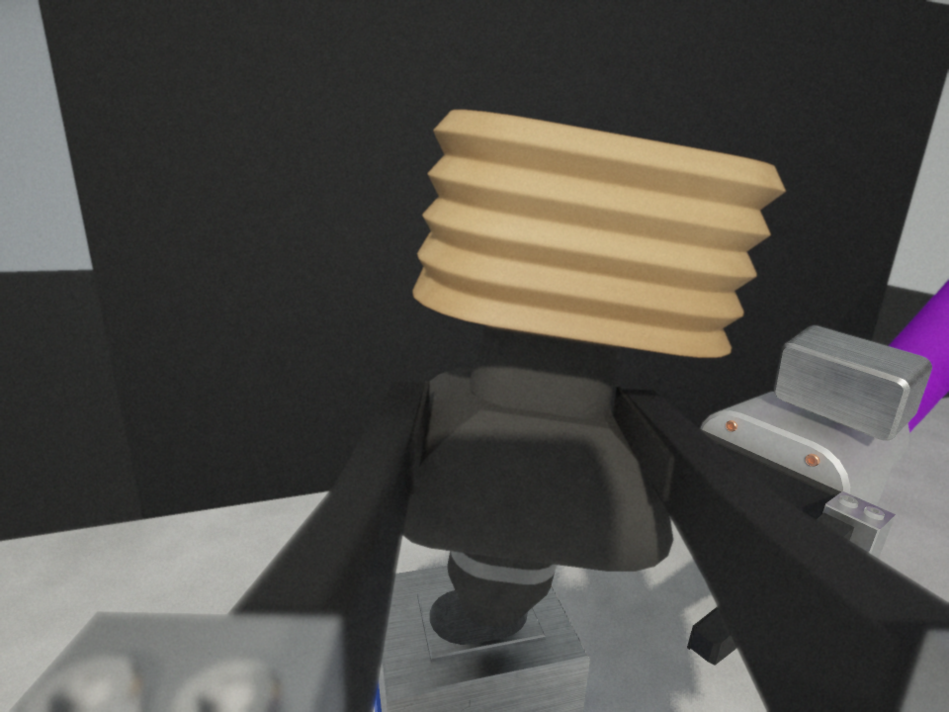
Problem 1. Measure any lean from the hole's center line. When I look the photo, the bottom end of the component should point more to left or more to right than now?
right
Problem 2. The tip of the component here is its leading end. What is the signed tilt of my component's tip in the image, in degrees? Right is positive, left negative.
-8°
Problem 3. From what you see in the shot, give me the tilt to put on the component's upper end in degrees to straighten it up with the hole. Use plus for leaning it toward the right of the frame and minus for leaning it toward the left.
-8°
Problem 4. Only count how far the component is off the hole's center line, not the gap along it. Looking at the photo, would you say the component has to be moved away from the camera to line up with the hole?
Yes
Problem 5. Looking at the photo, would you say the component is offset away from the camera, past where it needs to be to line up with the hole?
No
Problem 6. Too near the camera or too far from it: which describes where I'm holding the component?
Too near the camera.
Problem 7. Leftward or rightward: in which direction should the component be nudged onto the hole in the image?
Leftward
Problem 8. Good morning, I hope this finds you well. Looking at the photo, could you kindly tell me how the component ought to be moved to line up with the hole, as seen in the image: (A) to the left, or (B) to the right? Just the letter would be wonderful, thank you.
A
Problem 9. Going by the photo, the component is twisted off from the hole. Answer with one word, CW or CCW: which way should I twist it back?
CCW
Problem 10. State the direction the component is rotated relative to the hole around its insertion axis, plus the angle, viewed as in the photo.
clockwise, 14°
